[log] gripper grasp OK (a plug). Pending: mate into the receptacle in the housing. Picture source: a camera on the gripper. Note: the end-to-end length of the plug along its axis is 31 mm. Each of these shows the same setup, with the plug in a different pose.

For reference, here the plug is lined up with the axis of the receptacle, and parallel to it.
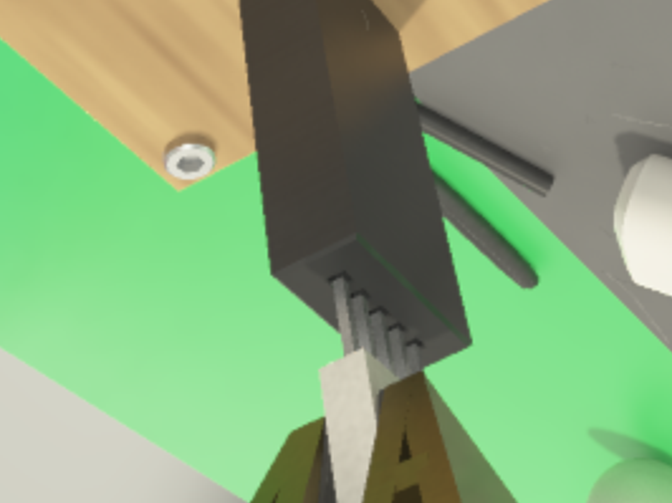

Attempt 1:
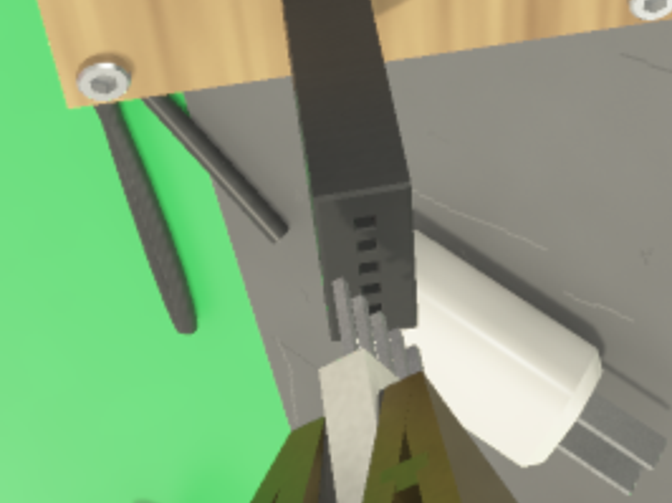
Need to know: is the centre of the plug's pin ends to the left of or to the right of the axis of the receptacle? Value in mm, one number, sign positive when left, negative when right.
0
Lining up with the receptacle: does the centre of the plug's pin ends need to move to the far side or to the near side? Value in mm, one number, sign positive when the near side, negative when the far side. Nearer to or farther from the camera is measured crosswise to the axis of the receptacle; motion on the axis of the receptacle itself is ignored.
0
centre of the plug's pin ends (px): (377, 316)
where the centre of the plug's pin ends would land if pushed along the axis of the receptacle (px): (369, 270)
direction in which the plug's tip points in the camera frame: [-0.18, -0.64, 0.74]

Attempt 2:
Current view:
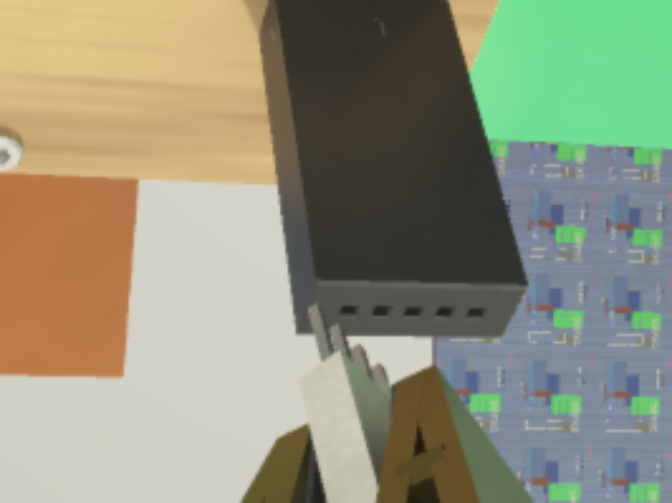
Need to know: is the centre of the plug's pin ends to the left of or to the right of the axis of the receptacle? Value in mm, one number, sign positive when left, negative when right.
6
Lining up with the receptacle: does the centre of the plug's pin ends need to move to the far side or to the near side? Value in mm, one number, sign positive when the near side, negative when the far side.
-8
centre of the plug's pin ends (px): (357, 349)
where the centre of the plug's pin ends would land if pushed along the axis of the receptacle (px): (346, 278)
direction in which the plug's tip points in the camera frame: [-0.25, -0.44, 0.87]
